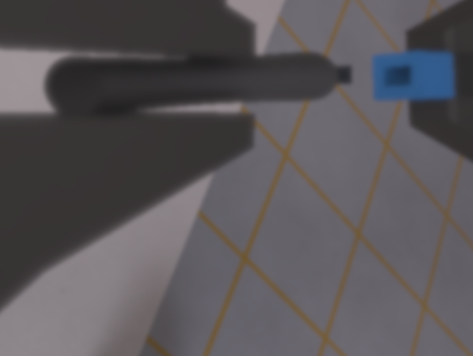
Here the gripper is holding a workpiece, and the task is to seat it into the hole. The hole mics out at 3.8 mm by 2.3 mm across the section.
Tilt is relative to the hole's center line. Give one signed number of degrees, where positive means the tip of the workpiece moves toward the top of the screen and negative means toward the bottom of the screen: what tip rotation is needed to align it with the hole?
-2
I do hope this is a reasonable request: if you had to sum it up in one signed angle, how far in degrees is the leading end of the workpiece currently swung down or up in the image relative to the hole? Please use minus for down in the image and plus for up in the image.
+2°
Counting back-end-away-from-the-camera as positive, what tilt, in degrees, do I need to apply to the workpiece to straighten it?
-3 degrees
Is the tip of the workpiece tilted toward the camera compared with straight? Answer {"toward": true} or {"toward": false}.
{"toward": true}
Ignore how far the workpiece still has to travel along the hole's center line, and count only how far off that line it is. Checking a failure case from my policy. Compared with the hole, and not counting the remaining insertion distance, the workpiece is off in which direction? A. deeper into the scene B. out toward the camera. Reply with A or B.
A
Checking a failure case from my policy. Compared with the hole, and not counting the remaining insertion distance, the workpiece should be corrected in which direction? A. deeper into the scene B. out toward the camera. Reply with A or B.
B
